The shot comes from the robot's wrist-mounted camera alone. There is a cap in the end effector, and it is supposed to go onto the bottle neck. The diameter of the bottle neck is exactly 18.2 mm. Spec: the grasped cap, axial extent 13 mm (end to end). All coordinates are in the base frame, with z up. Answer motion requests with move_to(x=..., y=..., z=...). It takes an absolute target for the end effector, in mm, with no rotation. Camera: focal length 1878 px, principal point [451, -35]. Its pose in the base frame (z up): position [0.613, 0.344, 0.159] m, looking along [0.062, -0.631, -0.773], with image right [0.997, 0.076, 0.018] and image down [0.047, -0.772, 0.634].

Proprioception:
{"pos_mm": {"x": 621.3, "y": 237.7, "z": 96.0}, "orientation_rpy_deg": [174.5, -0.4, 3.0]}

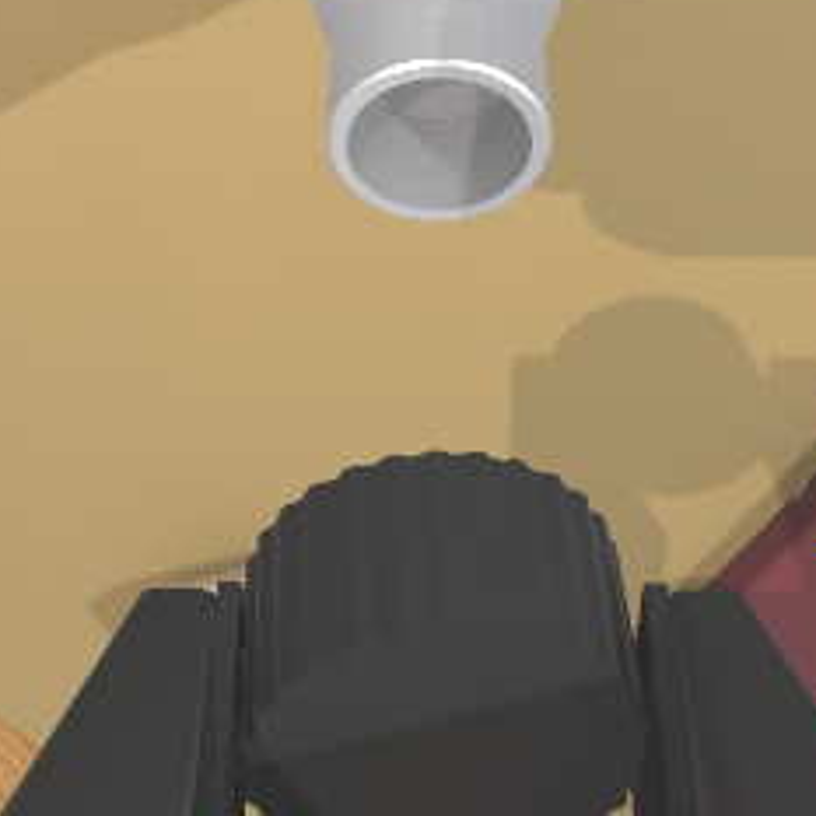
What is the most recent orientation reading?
[174.5, -0.4, 3.0]
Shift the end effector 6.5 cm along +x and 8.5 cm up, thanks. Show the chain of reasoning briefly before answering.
Now at {"x": 621.3, "y": 237.7, "z": 96.0}
Move by {"x": 65.0, "y": 0.0, "z": 85.0}
x: 621.3 + 65.0 = 686.3
y: 237.7 + 0.0 = 237.7
z: 96.0 + 85.0 = 181.0
So: move_to(x=686.3, y=237.7, z=181.0)
